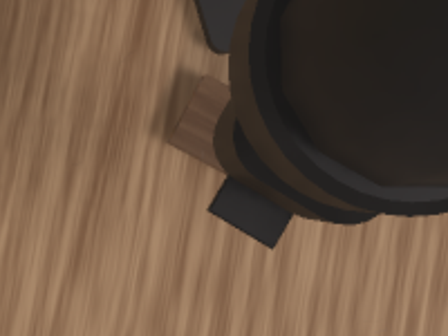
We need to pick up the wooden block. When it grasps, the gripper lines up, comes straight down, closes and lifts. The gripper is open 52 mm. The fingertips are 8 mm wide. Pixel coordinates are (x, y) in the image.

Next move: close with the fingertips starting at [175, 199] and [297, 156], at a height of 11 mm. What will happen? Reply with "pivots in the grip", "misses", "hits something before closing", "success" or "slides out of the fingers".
slides out of the fingers
